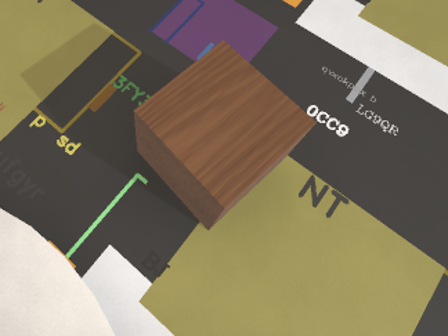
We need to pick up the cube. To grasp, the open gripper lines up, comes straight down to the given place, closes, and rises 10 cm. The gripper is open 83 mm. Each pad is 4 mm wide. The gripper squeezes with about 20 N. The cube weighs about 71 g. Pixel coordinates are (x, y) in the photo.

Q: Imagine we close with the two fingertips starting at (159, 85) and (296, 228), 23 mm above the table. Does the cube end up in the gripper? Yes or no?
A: Yes
